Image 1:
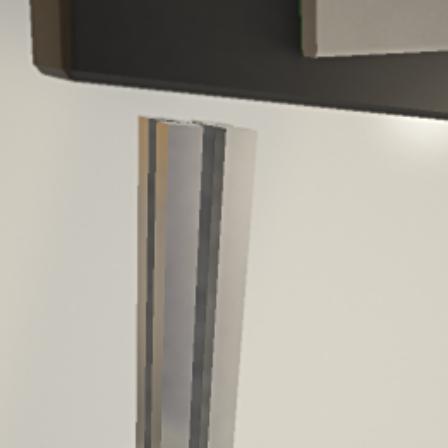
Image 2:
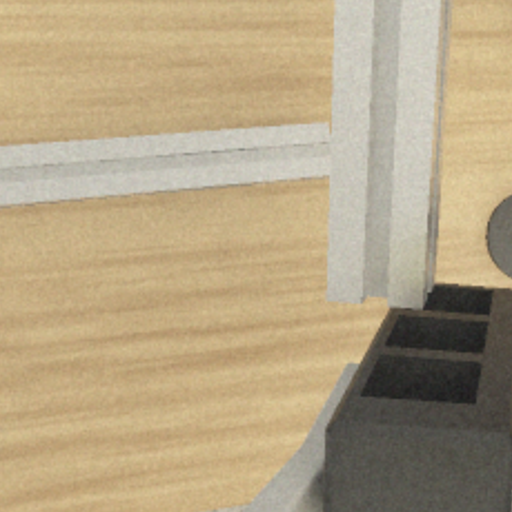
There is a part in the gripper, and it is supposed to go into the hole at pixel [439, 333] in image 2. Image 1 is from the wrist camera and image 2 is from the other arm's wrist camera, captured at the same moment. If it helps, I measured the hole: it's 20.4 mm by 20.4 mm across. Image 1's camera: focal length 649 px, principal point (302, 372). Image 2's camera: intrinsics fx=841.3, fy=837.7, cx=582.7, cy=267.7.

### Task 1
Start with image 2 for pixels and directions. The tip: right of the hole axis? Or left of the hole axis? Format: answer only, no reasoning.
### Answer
left

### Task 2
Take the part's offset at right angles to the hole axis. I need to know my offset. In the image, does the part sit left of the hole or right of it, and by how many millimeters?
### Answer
Left of it, 12 mm

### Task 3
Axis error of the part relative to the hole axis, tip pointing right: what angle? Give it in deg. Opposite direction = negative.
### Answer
0

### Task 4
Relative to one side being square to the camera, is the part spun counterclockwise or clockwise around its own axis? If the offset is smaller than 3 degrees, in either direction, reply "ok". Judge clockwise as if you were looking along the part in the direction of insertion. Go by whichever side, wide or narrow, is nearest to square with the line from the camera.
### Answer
clockwise

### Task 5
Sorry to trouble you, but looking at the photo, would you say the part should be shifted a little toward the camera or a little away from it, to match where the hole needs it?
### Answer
toward

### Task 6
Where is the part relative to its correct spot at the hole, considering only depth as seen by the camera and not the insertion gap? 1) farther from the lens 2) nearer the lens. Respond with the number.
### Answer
1
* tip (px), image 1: (196, 123)
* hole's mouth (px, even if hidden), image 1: (250, 98)
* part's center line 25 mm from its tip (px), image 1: (192, 235)
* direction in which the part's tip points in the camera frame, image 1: [0.11, -0.91, -0.40]
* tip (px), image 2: (383, 291)
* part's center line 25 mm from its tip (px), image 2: (388, 180)
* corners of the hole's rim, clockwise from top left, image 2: (399, 314), (488, 321), (483, 353), (384, 346)
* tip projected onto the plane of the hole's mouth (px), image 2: (382, 319)
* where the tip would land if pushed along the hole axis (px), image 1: (198, 91)

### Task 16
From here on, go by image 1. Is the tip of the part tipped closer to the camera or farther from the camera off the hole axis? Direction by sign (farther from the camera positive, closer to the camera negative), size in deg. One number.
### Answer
0
